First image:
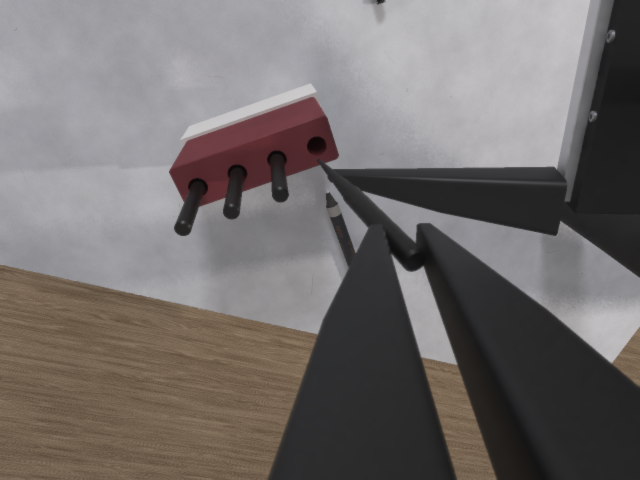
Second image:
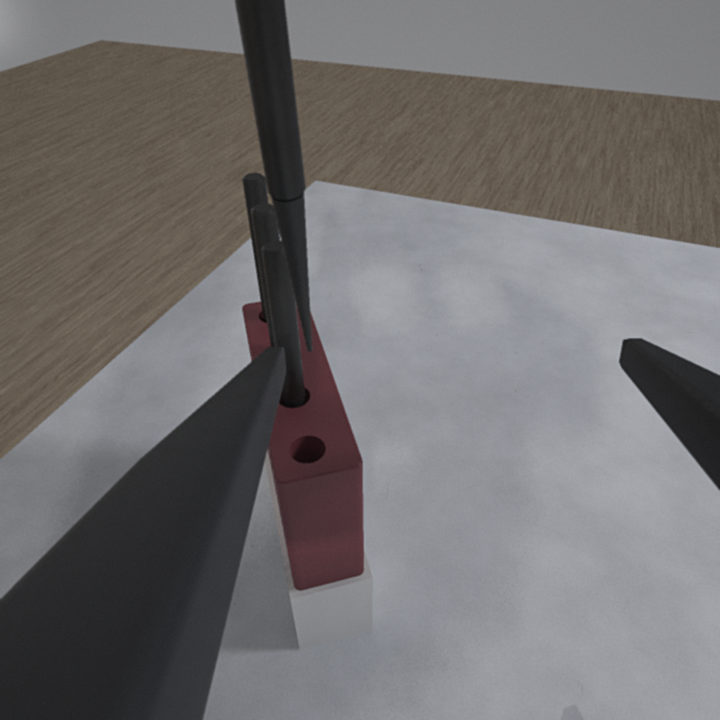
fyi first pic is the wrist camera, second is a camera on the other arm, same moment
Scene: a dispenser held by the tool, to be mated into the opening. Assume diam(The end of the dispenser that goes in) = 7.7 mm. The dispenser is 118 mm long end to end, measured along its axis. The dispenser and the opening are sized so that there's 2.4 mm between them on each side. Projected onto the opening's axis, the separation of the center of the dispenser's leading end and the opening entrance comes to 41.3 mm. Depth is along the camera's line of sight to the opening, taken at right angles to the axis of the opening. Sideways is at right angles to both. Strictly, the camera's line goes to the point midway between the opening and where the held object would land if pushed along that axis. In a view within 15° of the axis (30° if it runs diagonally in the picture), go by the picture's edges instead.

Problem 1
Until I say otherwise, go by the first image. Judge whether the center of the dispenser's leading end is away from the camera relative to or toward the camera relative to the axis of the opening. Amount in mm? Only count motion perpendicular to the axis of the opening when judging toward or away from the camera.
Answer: 4.2 mm toward
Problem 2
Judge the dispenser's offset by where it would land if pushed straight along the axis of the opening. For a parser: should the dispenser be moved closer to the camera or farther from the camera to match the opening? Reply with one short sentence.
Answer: It should be moved farther from the camera.
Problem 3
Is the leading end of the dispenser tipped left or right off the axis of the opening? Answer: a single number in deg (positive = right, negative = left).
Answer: -9
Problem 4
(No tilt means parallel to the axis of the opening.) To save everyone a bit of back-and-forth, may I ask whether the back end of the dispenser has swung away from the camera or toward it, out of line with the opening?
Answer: Away
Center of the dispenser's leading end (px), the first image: (318, 159)
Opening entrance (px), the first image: (316, 146)
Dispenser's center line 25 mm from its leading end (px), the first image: (331, 173)
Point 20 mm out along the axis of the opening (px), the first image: (320, 154)
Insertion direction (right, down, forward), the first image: [-0.12, -0.44, 0.89]
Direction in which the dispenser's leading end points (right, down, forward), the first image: [-0.28, -0.43, 0.86]
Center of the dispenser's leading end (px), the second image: (309, 350)
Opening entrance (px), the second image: (307, 449)
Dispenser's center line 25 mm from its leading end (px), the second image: (301, 288)
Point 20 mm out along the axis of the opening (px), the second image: (303, 408)
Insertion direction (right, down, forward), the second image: [0.01, 0.76, 0.65]
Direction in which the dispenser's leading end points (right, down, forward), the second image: [0.03, 0.64, 0.77]
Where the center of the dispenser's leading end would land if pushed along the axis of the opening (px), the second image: (318, 441)
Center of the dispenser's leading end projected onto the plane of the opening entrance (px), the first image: (311, 141)
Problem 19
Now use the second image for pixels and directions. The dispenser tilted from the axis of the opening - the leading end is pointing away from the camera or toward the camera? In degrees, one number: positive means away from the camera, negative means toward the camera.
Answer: 9
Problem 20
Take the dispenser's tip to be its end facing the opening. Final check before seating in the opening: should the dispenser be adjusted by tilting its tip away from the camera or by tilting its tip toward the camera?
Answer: It should be adjusted by tilting its tip 9° toward the camera.
